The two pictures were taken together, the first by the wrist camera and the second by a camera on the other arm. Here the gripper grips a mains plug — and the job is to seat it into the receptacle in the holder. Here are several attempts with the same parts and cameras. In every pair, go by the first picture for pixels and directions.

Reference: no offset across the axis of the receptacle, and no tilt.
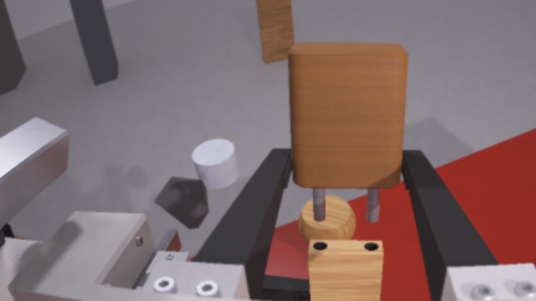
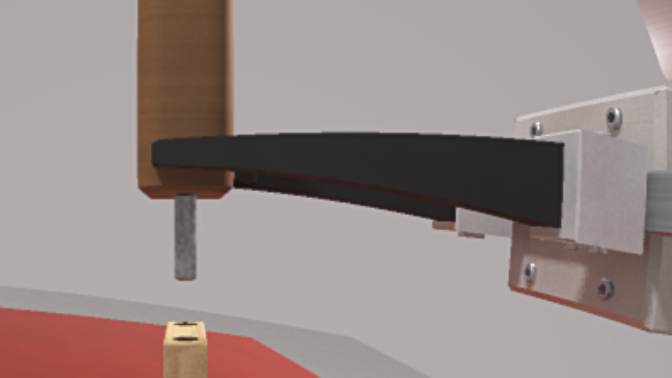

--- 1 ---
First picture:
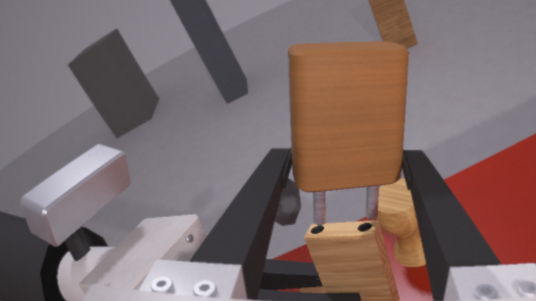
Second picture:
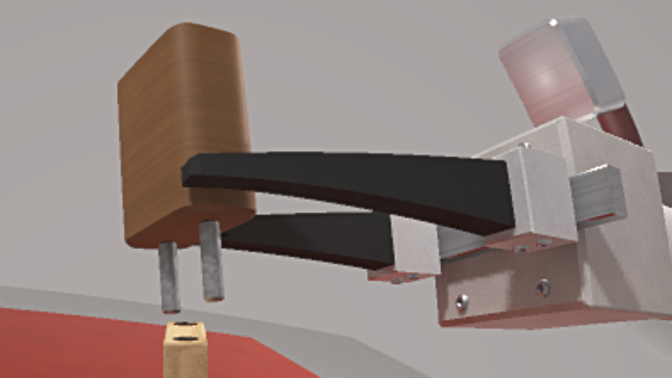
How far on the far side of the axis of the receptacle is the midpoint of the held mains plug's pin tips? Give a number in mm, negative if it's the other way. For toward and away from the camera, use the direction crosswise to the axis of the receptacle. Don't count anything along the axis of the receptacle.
-2.9
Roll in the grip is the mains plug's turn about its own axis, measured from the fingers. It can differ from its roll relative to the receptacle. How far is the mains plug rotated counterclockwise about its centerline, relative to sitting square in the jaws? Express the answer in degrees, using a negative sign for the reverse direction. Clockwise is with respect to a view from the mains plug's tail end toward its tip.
14
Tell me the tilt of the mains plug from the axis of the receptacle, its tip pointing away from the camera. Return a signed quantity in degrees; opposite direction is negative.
3
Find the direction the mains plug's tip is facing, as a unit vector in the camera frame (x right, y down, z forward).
[-0.02, 0.91, 0.41]
